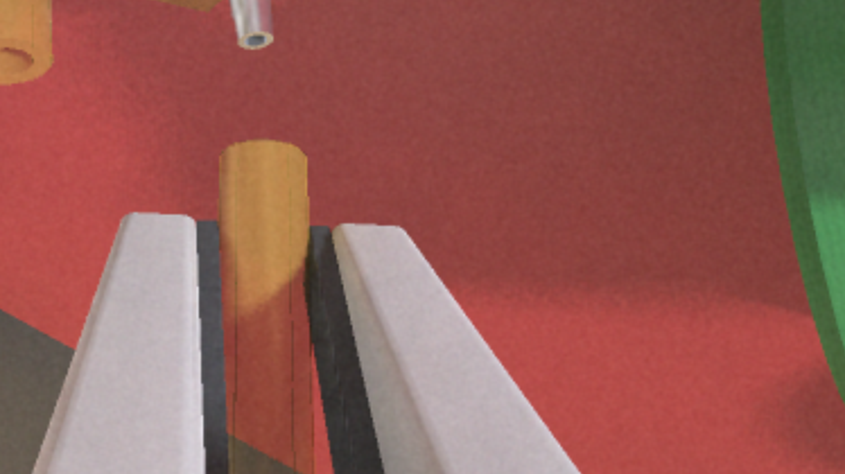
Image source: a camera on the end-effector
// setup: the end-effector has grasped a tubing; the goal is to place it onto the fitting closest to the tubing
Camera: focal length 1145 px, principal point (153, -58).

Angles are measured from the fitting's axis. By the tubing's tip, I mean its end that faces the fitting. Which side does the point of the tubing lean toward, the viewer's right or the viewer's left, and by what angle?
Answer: The viewer's right, 7°
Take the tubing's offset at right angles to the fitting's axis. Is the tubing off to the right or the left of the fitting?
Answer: It's off to the left.
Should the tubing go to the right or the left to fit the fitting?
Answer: It should go to the right.
